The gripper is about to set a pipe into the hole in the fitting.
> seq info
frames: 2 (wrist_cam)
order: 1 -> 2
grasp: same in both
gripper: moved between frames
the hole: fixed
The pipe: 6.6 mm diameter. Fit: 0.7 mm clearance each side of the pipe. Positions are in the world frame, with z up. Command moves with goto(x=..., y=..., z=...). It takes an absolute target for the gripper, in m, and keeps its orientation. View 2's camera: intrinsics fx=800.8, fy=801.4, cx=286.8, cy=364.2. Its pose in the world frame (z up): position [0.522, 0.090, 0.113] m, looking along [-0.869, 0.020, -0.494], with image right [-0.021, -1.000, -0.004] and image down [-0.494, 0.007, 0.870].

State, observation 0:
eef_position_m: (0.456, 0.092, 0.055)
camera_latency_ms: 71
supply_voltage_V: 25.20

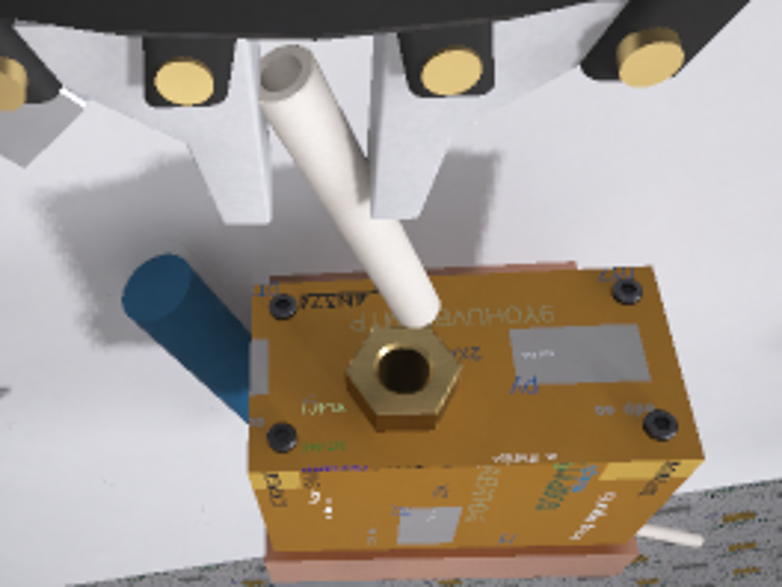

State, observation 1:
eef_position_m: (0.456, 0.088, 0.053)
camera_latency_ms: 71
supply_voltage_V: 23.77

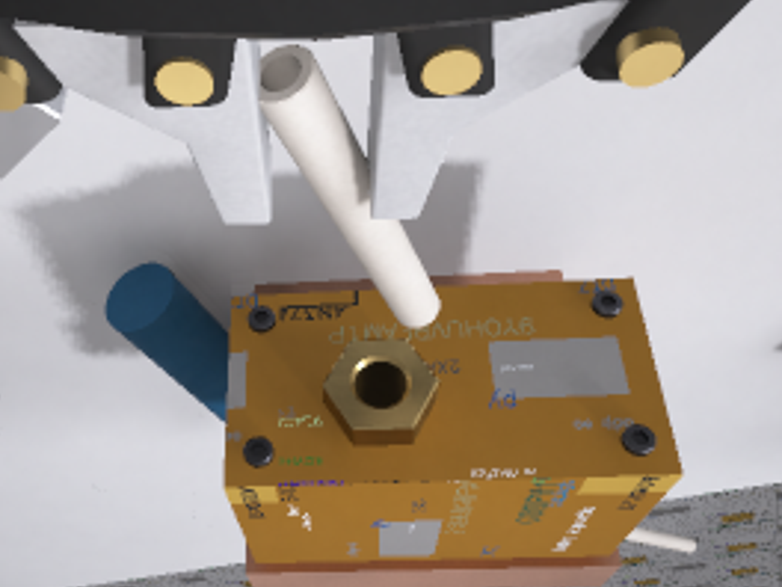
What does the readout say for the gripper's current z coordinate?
0.053 m

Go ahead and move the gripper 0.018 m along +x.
goto(x=0.474, y=0.088, z=0.053)

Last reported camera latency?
71 ms
